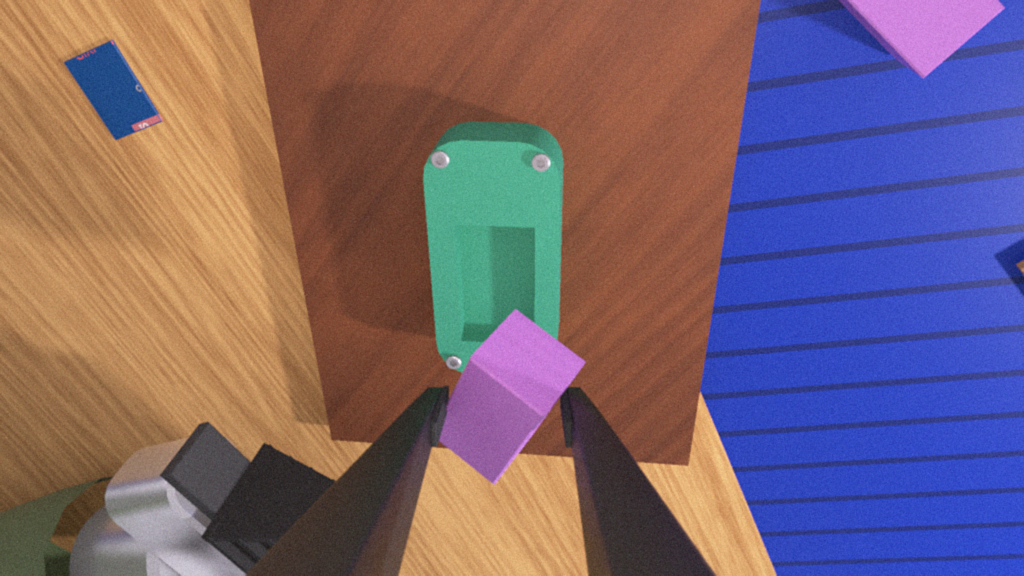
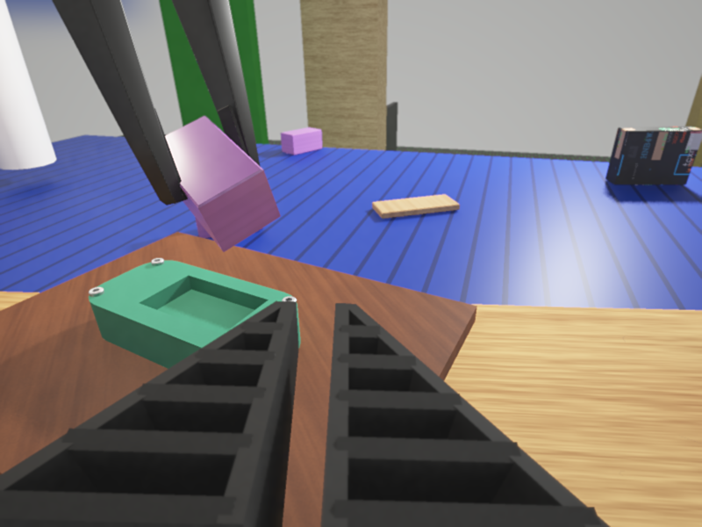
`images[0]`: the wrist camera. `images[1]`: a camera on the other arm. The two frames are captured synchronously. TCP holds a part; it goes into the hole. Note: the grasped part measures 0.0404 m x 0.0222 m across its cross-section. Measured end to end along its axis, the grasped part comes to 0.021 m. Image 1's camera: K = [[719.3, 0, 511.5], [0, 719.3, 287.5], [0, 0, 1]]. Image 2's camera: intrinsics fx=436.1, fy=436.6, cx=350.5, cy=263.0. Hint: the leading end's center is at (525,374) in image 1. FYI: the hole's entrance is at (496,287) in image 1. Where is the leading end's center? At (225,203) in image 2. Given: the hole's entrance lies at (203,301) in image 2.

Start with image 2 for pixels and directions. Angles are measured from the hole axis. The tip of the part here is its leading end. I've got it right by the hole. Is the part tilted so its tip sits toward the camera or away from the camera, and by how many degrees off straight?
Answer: Tip away from the camera, 22.5°

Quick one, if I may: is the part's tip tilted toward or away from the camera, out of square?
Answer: Away

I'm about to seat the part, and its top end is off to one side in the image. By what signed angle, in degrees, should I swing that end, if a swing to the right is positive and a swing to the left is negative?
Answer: 14.3°

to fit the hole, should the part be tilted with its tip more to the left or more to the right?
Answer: left

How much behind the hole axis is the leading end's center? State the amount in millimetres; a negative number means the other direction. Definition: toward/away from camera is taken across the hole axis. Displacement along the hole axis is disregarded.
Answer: +3.7

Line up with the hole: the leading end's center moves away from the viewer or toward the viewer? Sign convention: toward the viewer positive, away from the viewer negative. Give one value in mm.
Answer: +3.7

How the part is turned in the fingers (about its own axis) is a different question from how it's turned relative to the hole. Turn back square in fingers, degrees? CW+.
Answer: -22.2°

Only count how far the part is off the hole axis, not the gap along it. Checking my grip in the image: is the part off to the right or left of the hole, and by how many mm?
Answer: Right, 13.6 mm

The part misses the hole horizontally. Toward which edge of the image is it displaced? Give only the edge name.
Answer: right

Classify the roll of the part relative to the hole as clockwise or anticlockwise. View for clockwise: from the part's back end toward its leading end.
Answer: Clockwise

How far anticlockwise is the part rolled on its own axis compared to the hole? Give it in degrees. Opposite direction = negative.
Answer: -24.8

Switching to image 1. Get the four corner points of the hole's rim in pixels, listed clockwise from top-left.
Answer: (454,224), (535,227), (534,345), (461,340)

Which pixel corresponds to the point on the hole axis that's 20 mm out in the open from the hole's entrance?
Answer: (487,322)

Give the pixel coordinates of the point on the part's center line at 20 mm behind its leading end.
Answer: (485,423)

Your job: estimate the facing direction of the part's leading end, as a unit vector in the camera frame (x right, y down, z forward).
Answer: [0.53, -0.54, 0.66]

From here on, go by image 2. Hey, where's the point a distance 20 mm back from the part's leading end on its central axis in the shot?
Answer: (203,159)

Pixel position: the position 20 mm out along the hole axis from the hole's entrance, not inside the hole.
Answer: (193,253)

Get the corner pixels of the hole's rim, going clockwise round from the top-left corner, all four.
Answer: (138,303), (188,275), (268,299), (222,334)

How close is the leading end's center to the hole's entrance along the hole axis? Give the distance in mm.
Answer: 35.3 mm

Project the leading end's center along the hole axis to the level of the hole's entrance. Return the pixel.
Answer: (239,289)

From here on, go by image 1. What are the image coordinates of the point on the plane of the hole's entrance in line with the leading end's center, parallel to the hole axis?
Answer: (536,306)
